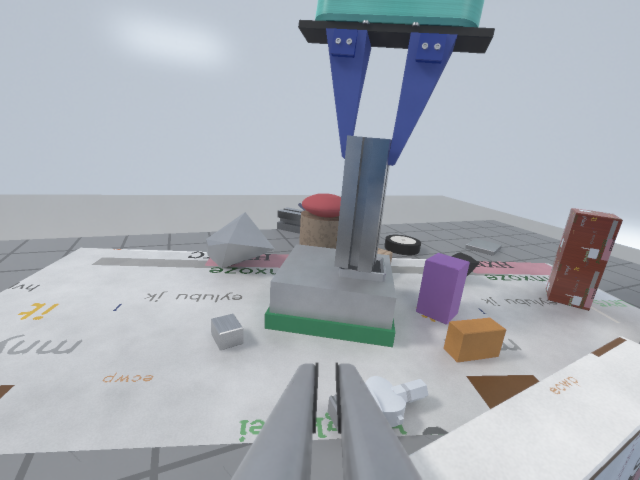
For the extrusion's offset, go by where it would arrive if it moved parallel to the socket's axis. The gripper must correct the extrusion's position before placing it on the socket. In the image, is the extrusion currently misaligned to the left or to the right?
To the left

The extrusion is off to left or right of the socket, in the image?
Left

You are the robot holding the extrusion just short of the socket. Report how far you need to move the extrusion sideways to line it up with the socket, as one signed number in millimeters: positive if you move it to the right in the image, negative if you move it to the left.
+5 mm

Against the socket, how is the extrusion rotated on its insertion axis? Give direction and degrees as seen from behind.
Clockwise 9°

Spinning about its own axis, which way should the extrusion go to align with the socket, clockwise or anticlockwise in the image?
It should go anticlockwise.

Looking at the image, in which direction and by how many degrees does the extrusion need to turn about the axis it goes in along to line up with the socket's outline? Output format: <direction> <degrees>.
counterclockwise 9
